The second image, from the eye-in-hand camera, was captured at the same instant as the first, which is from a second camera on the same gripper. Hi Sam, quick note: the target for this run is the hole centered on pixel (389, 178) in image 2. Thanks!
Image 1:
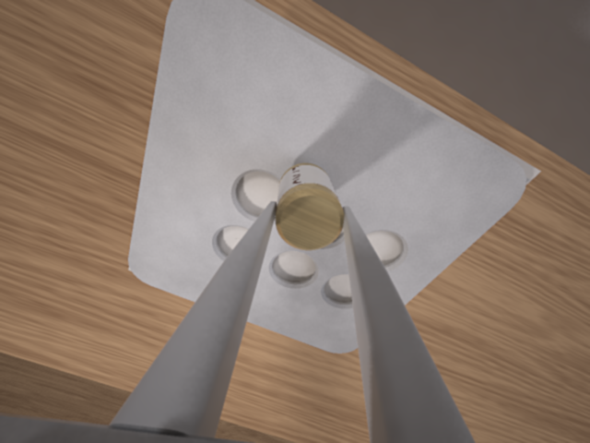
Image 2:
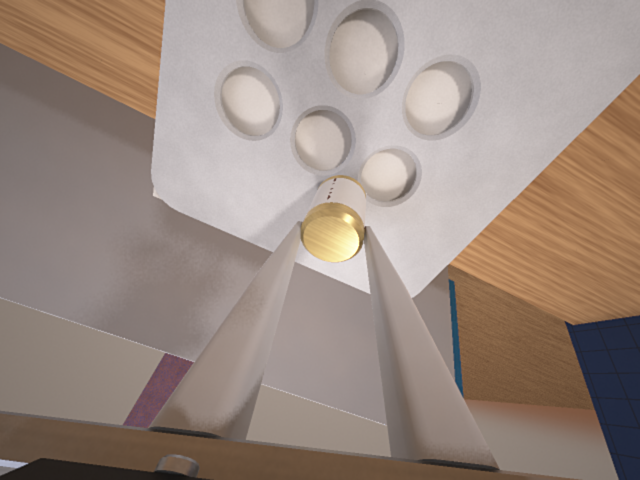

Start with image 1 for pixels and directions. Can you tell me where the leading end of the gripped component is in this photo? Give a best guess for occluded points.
[304, 187]
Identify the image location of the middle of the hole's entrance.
[260, 197]
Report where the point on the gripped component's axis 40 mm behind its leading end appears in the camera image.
[309, 222]
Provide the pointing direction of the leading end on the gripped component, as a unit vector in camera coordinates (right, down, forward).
[-0.02, -0.46, 0.89]
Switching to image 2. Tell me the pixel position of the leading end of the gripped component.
[341, 197]
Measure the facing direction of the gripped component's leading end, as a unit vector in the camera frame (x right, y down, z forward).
[0.18, -0.58, 0.80]
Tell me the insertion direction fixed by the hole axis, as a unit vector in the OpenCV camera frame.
[0.08, -0.52, 0.85]
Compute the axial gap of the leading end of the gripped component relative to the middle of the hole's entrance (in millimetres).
5.7 mm
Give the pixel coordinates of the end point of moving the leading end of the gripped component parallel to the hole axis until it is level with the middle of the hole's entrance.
[341, 193]
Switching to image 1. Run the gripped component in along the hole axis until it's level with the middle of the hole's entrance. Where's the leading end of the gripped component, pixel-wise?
[305, 183]
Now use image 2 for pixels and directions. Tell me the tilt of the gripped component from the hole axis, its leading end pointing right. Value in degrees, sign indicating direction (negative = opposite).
7
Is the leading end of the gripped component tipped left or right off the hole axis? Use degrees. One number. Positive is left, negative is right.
-7
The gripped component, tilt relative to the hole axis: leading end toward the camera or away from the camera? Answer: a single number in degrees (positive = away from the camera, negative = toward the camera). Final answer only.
-2
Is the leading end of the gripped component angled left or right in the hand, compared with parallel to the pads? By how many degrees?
right, 5°
